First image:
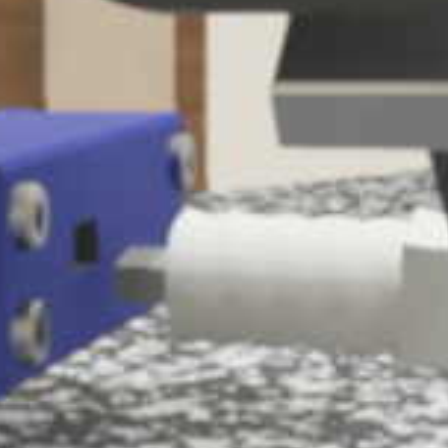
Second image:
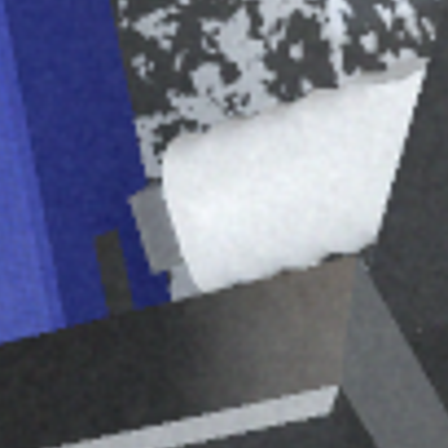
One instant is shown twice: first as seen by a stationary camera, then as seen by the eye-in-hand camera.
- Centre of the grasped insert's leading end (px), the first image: [122, 273]
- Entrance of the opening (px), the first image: [86, 245]
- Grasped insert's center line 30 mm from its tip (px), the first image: [418, 288]
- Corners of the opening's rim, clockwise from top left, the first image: [73, 226], [97, 216], [98, 263], [74, 274]
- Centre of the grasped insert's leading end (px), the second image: [148, 229]
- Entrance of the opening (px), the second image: [114, 278]
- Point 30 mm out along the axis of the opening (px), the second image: [390, 208]
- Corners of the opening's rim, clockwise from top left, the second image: [93, 237], [117, 227], [136, 318], [111, 332]
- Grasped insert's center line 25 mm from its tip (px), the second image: [370, 157]
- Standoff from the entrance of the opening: 3 mm
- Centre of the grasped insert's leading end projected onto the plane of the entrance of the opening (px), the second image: [124, 236]
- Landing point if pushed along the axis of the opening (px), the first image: [95, 273]
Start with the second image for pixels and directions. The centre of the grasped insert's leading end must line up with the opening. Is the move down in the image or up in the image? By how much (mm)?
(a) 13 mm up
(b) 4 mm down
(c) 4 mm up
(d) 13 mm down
b
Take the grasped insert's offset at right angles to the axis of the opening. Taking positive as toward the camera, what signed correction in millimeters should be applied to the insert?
+3 mm
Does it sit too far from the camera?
Yes.
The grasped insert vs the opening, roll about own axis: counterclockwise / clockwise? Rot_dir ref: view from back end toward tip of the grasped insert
Counterclockwise
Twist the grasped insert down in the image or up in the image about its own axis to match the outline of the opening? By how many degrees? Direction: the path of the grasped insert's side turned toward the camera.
Up, 7°
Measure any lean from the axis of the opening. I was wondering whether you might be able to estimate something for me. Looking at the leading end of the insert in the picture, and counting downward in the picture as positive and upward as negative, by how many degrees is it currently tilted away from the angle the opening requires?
+3°
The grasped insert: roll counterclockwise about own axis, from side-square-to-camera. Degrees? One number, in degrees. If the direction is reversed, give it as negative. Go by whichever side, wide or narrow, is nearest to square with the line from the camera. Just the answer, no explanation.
10
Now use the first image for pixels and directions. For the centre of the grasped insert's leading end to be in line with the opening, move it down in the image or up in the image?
Up
